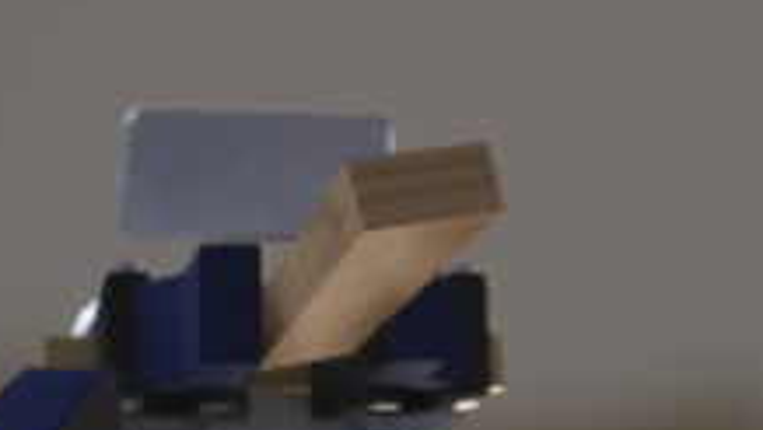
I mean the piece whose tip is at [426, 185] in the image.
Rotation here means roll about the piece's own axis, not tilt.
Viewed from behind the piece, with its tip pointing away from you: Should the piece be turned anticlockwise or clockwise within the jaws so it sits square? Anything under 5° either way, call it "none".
anticlockwise
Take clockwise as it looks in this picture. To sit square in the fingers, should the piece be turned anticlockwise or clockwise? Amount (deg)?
clockwise, 11.4°
